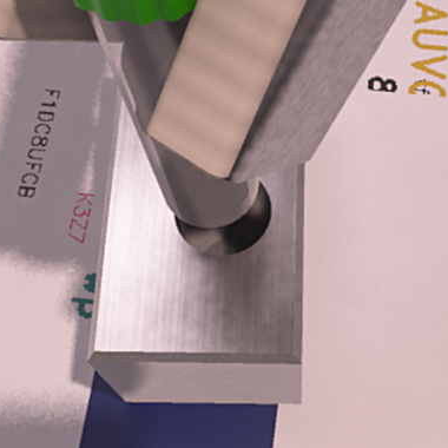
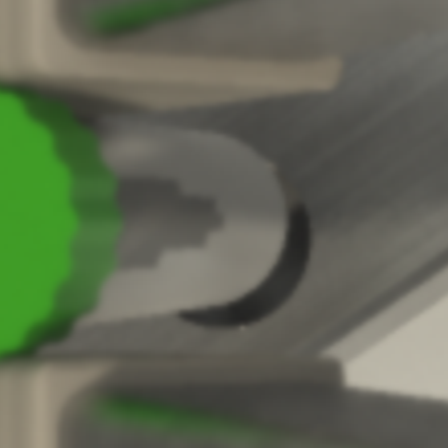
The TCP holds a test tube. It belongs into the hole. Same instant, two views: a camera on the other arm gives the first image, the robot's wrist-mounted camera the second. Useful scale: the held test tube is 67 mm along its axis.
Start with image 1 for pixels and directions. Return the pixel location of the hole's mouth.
(222, 210)
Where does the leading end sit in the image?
(210, 184)
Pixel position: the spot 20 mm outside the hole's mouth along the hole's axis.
(210, 151)
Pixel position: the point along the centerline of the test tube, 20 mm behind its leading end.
(195, 125)
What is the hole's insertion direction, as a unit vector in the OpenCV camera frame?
[0.00, 0.35, 0.94]
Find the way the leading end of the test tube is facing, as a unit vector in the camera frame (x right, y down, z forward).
[0.00, 0.29, 0.96]
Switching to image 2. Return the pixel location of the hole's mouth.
(222, 239)
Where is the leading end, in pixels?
(204, 219)
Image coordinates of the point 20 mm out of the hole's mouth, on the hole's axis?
(174, 232)
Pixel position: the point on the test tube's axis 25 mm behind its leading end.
(123, 220)
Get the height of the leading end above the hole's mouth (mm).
8
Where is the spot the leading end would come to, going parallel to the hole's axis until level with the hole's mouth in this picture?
(221, 222)
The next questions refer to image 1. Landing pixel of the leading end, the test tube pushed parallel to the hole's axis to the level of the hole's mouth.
(215, 205)
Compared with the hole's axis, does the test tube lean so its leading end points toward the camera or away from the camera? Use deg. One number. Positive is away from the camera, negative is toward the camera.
4
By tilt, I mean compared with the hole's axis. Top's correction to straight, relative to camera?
4° away from the camera.
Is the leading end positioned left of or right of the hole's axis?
Left
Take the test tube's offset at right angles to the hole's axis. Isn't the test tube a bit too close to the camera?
No
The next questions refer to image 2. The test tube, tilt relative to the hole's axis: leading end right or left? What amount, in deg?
3 degrees right
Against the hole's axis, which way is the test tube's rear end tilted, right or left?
Left
